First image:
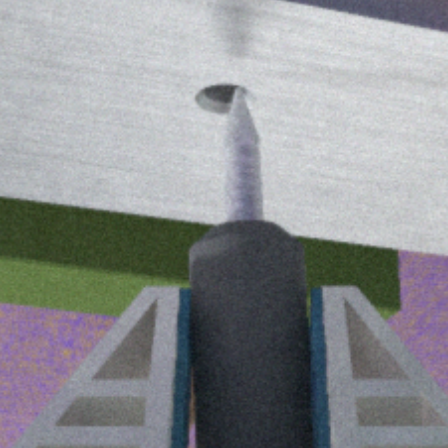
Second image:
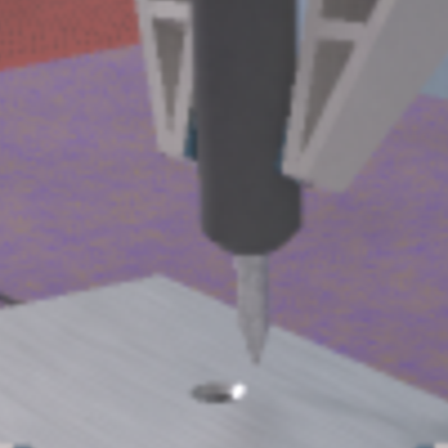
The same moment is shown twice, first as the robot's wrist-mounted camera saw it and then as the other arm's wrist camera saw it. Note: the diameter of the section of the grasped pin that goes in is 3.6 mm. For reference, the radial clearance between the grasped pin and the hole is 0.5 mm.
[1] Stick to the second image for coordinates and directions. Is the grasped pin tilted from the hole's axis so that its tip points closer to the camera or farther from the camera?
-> farther
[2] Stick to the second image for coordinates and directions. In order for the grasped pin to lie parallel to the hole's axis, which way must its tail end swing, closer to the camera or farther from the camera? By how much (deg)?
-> 6° farther
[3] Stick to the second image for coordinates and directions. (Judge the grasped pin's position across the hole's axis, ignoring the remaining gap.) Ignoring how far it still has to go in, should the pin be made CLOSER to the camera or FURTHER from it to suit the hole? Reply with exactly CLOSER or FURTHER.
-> CLOSER
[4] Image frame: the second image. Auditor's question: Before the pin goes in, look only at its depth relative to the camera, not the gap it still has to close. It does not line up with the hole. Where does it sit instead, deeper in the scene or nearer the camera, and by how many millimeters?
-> Deeper in the scene, 3.4 mm
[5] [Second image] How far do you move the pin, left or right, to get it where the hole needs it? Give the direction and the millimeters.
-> 4.4 mm left
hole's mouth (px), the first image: (225,99)
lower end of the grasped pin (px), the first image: (238,88)
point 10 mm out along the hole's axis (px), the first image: (224,186)
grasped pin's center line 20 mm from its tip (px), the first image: (247,280)
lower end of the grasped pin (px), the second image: (256,367)
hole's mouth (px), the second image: (217,392)
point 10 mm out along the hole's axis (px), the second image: (215,307)
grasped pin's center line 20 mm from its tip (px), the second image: (250,200)
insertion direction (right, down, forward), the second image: [0.02, 0.92, 0.39]
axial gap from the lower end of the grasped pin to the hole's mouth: 1.8 mm
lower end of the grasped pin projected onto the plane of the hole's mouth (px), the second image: (256,381)
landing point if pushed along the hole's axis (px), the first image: (238,72)
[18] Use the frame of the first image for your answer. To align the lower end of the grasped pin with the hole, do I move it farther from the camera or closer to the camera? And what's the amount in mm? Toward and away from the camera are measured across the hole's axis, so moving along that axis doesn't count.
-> 5.4 mm farther
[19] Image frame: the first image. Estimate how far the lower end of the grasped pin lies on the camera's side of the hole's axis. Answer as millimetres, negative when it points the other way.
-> +5.4
